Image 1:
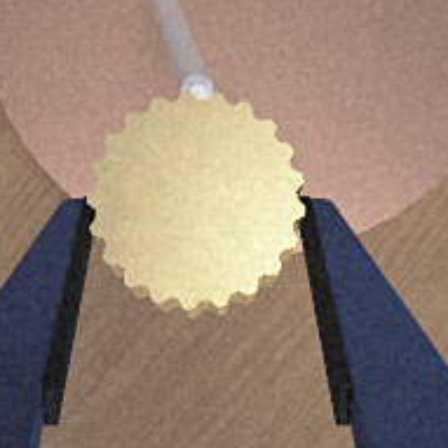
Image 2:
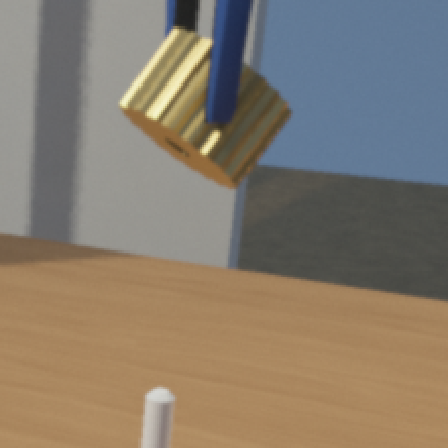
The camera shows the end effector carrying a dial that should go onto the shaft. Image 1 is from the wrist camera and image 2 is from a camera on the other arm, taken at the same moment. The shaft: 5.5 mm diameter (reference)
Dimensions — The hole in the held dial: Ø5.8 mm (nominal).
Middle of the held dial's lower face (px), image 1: (198, 215)
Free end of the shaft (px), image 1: (198, 92)
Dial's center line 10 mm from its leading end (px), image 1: (196, 204)
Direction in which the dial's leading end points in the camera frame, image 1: [0.02, 0.35, 0.94]
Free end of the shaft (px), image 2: (160, 390)
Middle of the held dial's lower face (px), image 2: (177, 147)
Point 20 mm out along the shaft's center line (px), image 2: (170, 289)
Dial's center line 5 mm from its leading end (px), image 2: (194, 124)
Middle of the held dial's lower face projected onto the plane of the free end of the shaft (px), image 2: (155, 380)
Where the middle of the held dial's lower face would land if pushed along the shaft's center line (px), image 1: (162, 92)

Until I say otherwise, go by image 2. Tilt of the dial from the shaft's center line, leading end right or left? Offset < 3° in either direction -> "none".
Left

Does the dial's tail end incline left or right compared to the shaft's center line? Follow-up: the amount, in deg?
32° right

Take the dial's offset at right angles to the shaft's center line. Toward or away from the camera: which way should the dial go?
Toward the camera

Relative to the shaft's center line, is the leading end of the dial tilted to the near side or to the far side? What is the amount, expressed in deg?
19° to the near side

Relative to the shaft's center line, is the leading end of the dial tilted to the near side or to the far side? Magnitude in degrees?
19° to the near side

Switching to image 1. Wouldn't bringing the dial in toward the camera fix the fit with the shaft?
No

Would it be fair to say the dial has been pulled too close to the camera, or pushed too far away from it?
pulled
